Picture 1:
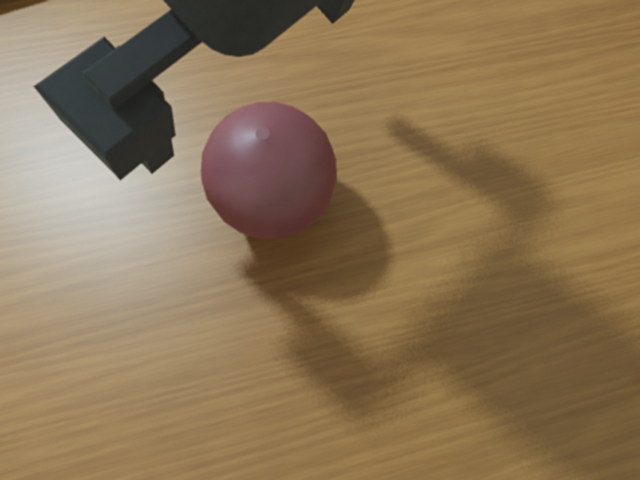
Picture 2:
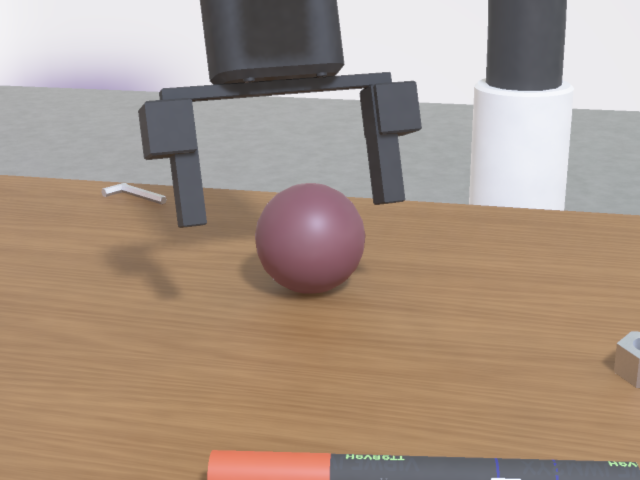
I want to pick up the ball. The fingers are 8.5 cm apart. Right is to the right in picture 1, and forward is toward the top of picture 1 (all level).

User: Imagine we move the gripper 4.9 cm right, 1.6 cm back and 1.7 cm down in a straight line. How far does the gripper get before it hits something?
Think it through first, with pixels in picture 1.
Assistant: Path of the gripper's tip: [244, 71] to [367, 131]
Height above the table: 5.0 cm to 3.3 cm
After 1.5 cm, a finger hits the ball at [212, 172].
Answer: About 1.5 cm
